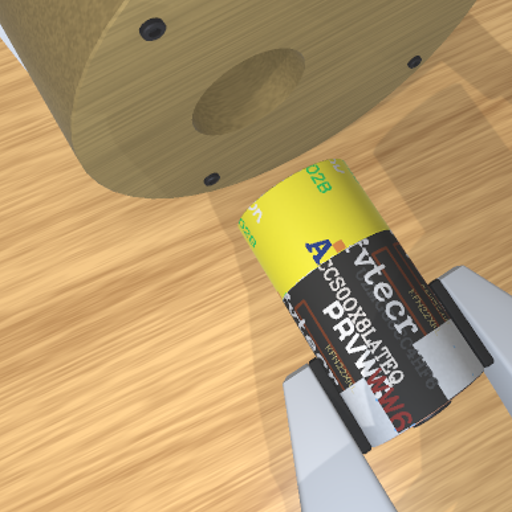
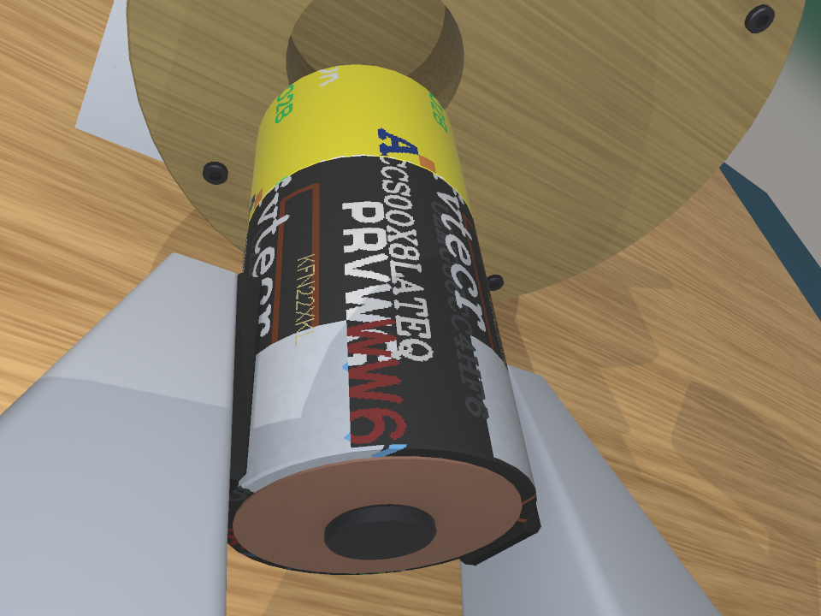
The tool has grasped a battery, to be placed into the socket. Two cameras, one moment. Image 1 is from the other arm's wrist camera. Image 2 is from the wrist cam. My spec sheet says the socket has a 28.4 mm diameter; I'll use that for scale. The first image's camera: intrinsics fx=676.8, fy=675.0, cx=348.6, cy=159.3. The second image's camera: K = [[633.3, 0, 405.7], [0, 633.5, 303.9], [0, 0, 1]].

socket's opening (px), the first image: (250, 93)
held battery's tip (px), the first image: (292, 194)
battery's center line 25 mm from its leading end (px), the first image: (357, 296)
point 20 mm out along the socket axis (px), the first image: (299, 164)
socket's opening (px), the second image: (376, 68)
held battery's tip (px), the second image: (357, 154)
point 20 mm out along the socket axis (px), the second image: (389, 140)
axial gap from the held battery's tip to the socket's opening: 24.2 mm
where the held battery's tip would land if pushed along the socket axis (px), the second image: (346, 63)
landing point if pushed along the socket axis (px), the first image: (233, 107)

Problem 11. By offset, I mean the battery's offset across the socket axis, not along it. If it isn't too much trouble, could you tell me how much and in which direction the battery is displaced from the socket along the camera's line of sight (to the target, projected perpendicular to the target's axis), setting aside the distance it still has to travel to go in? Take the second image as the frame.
1.5 mm toward the camera

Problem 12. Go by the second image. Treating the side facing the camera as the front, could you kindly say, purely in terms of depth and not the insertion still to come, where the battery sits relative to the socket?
In front of it

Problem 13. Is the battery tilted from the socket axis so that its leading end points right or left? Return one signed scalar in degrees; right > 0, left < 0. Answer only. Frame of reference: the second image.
+2

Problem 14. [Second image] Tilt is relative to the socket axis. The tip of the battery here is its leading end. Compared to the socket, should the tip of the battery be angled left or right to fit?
Left.
